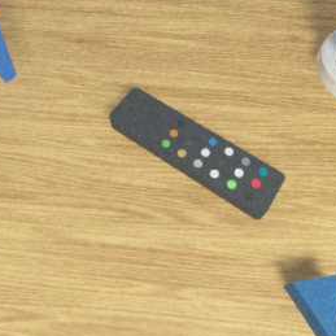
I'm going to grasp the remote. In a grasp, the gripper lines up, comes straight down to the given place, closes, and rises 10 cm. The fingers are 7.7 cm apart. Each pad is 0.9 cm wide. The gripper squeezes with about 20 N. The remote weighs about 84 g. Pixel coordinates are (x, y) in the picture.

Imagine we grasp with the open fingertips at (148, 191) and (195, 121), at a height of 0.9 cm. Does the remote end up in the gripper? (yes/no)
yes
